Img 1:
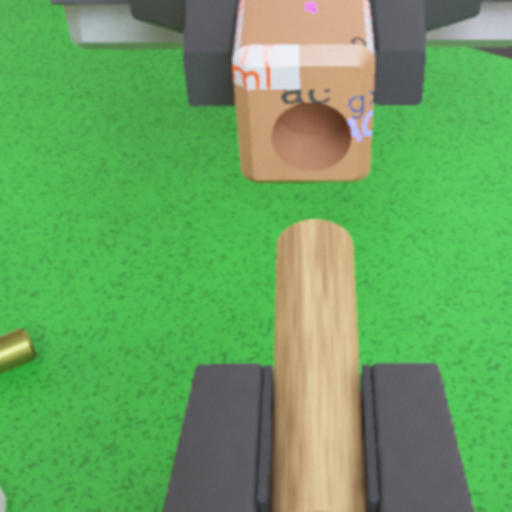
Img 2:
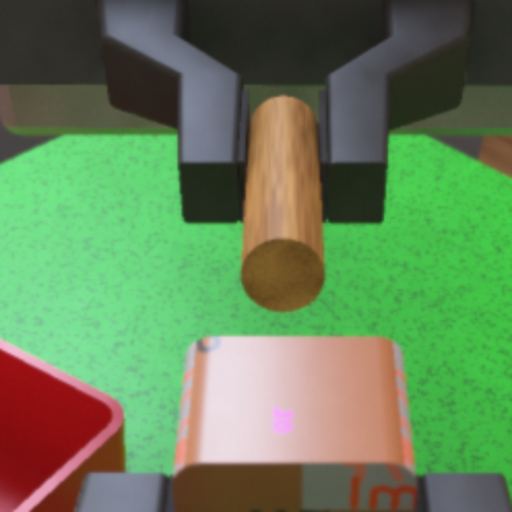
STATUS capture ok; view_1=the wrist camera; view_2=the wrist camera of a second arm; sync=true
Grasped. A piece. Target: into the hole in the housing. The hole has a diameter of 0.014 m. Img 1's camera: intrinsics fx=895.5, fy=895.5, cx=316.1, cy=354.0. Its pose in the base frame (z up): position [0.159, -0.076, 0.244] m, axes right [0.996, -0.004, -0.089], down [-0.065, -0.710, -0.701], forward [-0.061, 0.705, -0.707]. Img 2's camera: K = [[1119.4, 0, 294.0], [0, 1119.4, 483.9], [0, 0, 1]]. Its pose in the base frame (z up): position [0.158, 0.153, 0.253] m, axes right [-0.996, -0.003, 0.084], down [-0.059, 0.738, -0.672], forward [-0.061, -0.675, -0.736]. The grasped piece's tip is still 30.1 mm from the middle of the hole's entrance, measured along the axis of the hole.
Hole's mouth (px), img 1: (311, 137)
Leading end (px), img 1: (314, 247)
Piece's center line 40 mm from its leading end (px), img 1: (318, 480)
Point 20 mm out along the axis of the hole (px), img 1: (311, 209)
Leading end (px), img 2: (282, 276)
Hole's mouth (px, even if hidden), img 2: (284, 431)
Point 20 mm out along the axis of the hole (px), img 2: (285, 325)
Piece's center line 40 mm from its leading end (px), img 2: (283, 148)
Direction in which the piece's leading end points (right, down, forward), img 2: [0.00, 0.66, -0.75]
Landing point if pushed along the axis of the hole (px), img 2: (280, 427)
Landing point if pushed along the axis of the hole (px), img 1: (313, 134)
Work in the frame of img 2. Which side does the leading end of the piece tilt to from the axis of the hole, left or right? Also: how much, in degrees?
0°
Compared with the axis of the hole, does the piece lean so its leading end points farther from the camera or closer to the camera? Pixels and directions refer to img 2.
Closer
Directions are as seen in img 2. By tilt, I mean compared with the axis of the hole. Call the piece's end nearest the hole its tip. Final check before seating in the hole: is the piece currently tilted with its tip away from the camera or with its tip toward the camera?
It is tilted with its tip 5° toward the camera.
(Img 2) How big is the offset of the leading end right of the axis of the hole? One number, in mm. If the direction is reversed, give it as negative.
-0.4
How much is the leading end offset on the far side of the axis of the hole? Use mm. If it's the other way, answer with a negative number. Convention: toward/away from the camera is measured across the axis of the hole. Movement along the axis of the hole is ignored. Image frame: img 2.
-0.6
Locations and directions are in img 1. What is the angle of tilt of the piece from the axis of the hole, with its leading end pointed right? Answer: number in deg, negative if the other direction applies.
0
